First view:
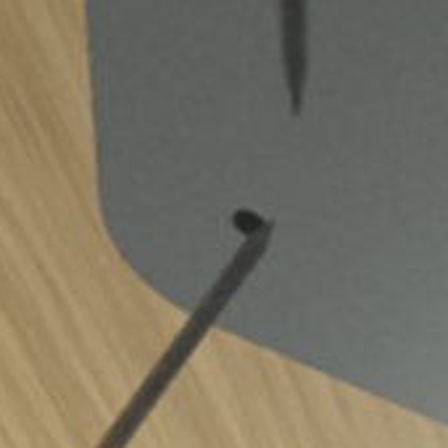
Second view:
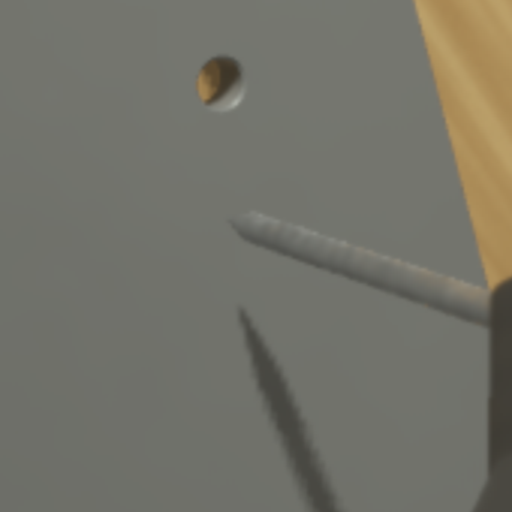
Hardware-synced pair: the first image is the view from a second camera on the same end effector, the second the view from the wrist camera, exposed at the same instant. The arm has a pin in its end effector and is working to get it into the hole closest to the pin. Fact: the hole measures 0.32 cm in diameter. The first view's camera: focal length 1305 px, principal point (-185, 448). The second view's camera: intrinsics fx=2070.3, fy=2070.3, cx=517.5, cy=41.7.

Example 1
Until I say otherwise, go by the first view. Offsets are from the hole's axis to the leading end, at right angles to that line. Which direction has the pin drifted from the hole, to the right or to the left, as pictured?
It has drifted to the right.
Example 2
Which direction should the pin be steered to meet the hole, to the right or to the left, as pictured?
It should be steered to the left.
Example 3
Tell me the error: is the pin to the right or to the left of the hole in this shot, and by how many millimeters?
To the right, 1.5 millimeters
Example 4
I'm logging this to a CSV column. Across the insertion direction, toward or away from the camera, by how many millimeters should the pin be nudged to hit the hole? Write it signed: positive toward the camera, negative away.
-7.8
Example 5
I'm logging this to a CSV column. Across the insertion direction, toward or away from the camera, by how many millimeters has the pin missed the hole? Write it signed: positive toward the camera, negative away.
7.8
